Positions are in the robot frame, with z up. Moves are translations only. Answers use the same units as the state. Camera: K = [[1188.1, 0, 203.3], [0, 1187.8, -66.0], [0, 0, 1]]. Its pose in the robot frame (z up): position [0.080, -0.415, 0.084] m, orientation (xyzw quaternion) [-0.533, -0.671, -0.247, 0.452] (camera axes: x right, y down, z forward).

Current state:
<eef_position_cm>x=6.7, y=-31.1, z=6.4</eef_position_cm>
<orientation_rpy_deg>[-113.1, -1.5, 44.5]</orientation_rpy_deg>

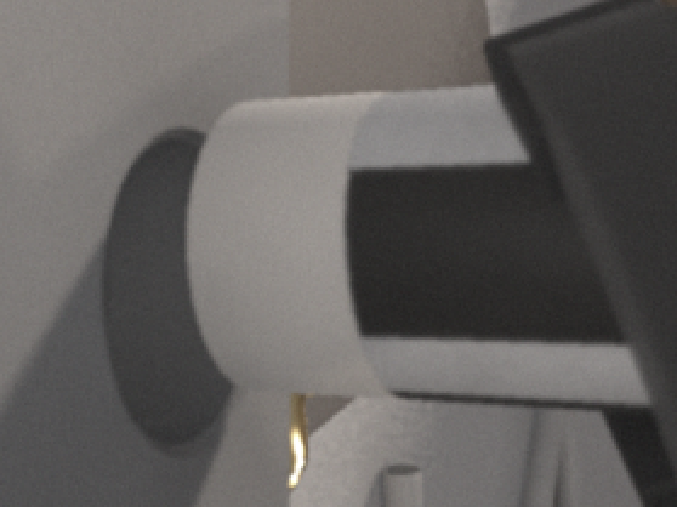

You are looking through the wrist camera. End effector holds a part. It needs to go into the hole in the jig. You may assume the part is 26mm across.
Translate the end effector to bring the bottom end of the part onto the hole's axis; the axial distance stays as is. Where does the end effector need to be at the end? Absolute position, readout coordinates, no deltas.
x=7.1, y=-31.6, z=6.4

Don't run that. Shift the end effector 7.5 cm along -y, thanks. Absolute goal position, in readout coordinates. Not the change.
x=6.7, y=-38.6, z=6.4
